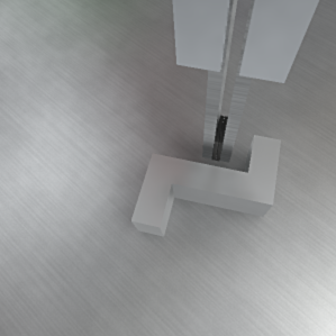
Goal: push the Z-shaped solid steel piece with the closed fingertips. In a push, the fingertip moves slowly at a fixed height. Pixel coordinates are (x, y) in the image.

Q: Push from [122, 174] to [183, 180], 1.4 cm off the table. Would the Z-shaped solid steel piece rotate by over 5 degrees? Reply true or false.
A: false
